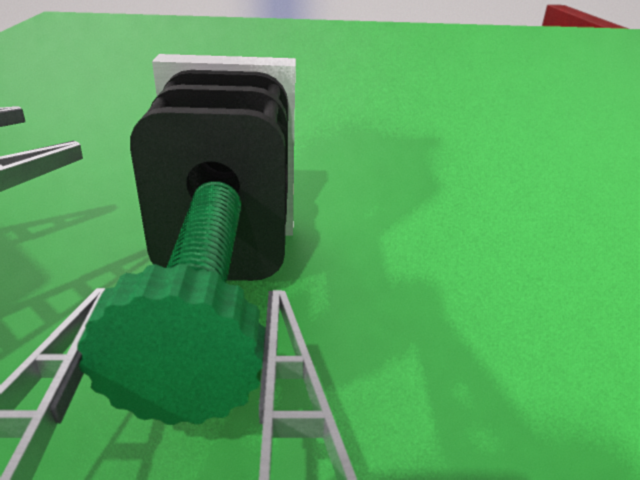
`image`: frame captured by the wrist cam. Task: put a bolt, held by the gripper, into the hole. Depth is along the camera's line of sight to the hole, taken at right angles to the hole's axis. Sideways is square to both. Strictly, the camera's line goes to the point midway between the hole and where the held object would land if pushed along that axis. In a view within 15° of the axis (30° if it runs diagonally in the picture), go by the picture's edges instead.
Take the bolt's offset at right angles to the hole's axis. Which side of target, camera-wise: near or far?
Far.
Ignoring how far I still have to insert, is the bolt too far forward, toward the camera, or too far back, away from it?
It's too far back.
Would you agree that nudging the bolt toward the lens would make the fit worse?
No
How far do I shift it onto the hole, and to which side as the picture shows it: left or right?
2.7 mm to the left
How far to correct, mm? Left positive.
2.7 mm
